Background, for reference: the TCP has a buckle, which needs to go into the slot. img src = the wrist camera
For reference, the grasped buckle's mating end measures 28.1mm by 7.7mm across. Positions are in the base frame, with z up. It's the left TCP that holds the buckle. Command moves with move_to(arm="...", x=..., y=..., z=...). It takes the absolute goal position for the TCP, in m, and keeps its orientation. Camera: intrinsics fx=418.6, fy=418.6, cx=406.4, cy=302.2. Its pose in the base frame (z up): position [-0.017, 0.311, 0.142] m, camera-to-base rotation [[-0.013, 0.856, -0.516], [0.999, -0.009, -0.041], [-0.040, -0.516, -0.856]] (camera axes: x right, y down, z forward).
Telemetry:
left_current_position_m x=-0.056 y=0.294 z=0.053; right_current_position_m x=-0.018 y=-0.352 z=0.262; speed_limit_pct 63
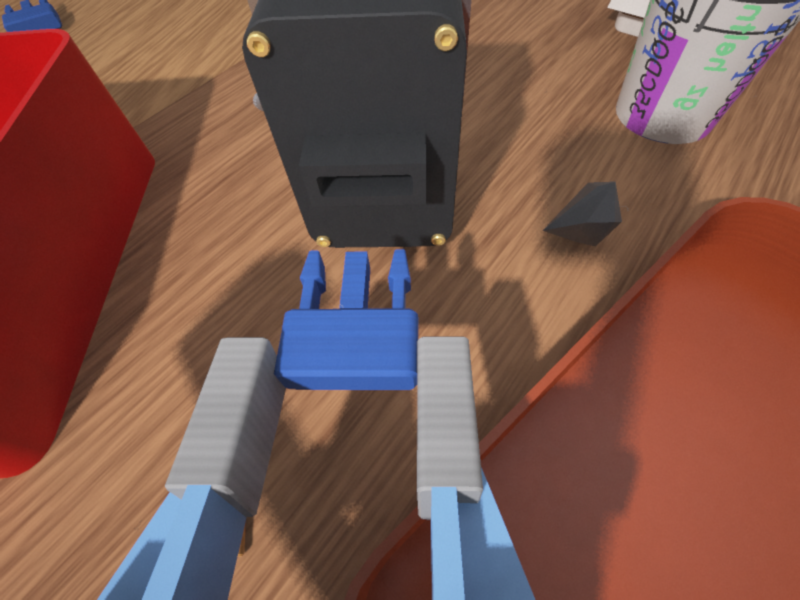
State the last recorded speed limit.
63%

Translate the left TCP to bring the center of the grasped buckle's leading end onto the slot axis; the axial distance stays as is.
move_to(arm="left", x=-0.056, y=0.294, z=0.053)
